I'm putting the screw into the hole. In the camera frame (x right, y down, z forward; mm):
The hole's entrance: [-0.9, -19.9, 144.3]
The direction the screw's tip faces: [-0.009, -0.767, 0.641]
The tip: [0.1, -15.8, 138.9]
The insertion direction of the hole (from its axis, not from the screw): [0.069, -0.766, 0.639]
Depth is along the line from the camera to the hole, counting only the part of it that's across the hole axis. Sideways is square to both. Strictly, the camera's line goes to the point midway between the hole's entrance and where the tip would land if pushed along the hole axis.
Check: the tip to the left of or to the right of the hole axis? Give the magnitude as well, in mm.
Right, 1.3 mm

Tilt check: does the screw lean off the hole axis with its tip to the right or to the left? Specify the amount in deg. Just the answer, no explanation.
Left, 4°

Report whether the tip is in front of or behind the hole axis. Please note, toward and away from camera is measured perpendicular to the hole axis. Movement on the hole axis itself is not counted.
In front

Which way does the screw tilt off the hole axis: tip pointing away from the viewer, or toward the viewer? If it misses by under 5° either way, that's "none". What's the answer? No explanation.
none
